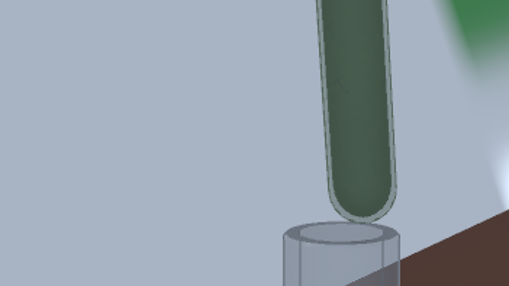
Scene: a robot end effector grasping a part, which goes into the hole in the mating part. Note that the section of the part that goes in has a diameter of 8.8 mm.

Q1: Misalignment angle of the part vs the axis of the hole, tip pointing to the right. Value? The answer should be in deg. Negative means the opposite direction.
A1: 3
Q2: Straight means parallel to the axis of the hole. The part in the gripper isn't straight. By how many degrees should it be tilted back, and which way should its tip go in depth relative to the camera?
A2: 4°, tip toward the camera
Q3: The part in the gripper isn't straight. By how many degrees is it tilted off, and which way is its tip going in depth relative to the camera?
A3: 4°, tip away from the camera
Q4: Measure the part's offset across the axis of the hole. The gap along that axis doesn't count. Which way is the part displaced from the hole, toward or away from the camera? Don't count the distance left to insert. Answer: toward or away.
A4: toward
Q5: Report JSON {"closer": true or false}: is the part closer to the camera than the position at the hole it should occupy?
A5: {"closer": true}
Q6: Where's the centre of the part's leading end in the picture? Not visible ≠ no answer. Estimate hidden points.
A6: (364, 221)
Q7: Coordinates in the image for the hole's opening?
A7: (341, 232)
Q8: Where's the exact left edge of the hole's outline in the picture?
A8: (299, 232)
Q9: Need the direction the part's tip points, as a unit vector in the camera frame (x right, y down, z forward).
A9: [0.06, 0.99, 0.15]
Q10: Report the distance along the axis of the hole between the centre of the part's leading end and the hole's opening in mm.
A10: 2.7 mm
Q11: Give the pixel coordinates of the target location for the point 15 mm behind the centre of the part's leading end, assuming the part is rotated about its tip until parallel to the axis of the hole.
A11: (364, 104)
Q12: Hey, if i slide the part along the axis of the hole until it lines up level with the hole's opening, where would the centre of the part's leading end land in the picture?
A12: (364, 242)
